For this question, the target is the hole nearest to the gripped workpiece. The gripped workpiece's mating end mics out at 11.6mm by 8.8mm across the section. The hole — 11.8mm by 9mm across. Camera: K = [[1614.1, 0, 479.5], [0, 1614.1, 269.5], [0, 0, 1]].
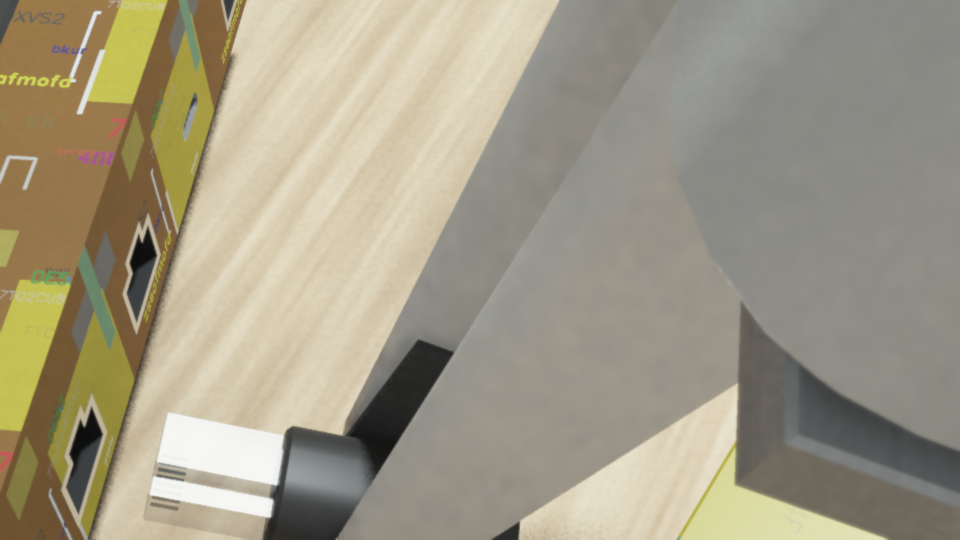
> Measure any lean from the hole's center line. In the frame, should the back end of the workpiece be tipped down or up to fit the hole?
up
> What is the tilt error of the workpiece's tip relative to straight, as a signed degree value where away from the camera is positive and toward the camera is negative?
-16.1°
